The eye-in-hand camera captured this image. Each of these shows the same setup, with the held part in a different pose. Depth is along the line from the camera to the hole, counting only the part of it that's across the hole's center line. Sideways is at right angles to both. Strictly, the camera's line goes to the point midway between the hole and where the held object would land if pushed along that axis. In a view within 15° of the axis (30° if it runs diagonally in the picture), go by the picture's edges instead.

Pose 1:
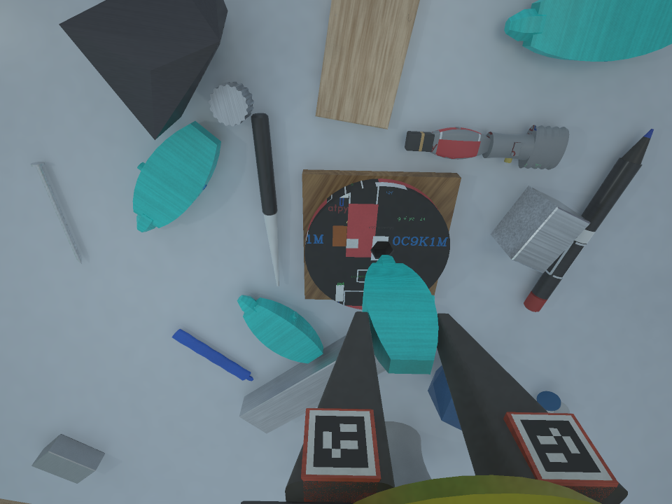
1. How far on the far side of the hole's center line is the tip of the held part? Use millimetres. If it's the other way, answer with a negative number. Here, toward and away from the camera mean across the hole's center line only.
0.0
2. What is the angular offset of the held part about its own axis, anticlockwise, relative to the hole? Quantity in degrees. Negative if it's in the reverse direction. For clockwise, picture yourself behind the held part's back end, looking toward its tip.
0
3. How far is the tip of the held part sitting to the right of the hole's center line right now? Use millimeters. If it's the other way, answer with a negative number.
0.0
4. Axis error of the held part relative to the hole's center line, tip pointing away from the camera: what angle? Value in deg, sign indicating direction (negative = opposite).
0
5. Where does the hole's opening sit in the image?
(382, 250)

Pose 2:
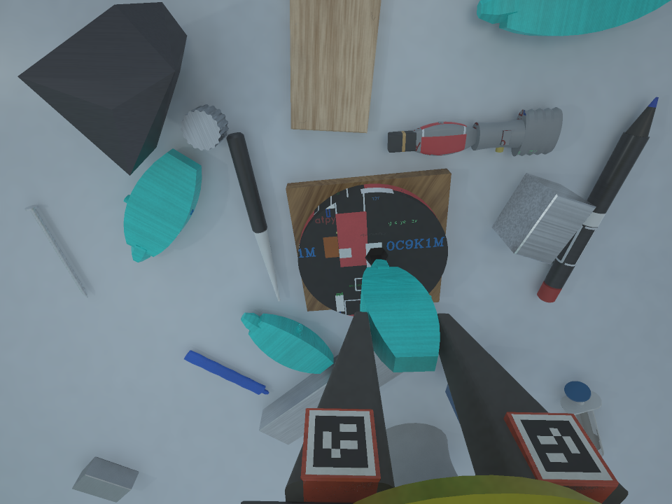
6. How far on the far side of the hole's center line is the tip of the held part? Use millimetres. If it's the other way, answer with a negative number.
2.9
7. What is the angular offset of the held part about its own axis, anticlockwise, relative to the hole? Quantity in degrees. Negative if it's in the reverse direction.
-7
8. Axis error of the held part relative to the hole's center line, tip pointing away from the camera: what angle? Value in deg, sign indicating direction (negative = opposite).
3
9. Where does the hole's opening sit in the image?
(377, 256)

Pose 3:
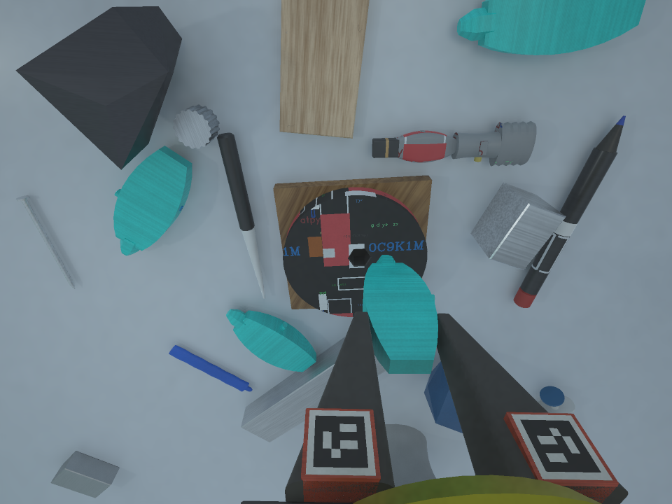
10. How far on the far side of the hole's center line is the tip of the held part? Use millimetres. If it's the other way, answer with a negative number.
-1.0
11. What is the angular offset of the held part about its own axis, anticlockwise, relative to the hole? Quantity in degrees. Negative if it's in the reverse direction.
-3
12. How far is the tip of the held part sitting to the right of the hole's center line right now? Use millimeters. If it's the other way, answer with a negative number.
12.6
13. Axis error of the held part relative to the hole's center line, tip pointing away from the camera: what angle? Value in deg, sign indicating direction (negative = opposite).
0
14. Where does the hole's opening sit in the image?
(359, 257)

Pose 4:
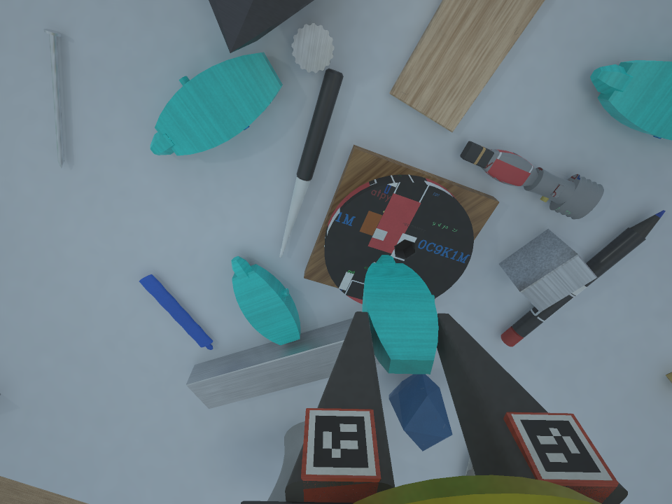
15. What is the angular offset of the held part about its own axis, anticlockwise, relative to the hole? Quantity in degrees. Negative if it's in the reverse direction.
19
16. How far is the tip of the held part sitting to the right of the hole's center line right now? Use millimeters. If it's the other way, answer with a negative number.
-11.5
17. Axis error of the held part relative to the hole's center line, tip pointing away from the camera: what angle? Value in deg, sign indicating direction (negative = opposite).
0
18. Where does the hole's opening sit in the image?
(405, 249)

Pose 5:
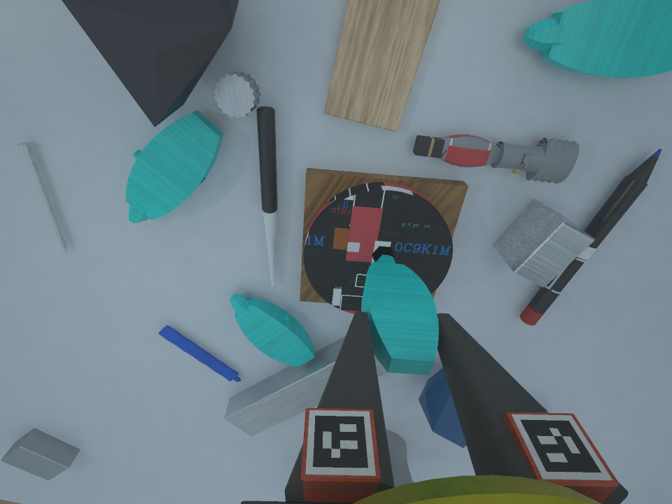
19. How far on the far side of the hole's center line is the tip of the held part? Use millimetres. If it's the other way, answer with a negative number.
0.0
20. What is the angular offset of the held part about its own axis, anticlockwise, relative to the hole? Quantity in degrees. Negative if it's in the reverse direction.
0
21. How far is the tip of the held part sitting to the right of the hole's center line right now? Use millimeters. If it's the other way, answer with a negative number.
0.0
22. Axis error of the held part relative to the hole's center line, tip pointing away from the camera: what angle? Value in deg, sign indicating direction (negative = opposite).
0
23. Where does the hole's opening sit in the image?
(383, 255)

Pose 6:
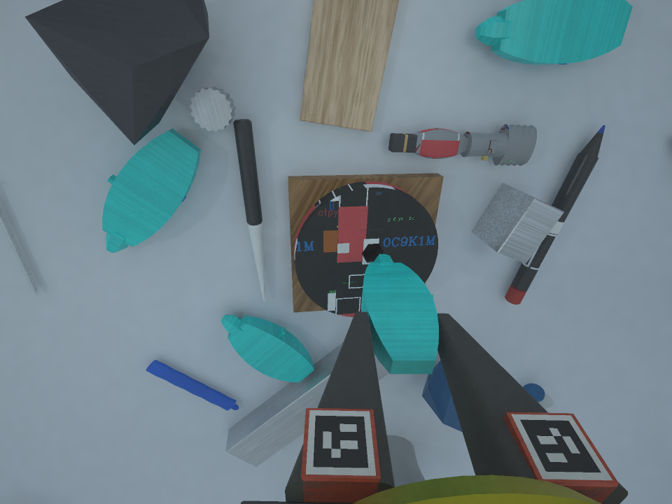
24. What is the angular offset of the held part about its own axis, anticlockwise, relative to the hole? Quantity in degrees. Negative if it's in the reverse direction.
0
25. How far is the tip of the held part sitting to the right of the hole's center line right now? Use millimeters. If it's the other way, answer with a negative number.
2.6
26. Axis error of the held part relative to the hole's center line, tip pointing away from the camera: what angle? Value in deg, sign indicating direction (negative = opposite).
-1
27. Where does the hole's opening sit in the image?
(373, 253)

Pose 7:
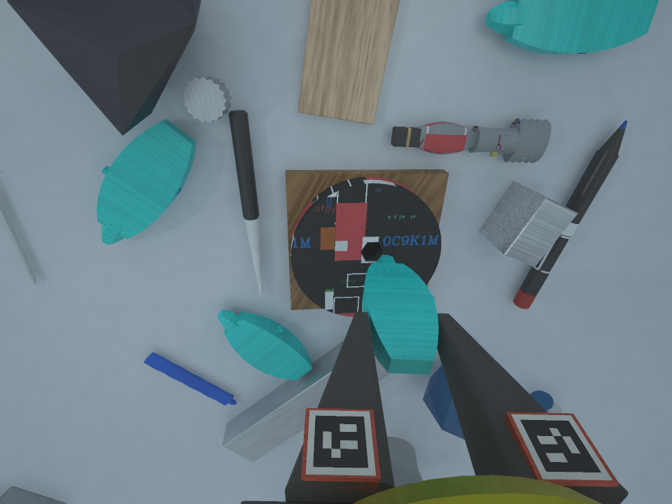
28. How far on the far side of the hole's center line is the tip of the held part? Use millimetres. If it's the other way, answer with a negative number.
5.9
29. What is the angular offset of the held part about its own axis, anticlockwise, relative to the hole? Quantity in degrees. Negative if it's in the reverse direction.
-2
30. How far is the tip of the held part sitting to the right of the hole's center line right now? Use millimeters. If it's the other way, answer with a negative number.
4.0
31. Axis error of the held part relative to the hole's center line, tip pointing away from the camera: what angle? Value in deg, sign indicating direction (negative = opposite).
0
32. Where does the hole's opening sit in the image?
(372, 251)

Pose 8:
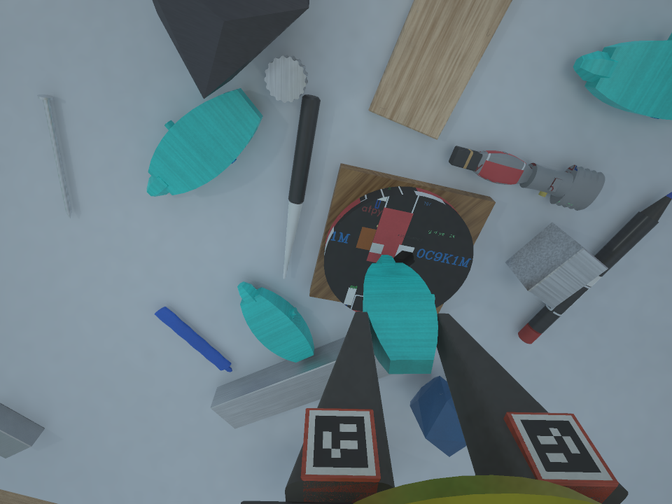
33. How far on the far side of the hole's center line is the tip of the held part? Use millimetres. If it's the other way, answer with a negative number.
-5.8
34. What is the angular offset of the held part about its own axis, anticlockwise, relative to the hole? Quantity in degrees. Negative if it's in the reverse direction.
14
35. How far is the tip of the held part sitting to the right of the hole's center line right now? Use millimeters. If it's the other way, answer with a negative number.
-9.6
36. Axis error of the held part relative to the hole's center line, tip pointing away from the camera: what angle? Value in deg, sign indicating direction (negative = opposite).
0
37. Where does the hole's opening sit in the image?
(404, 260)
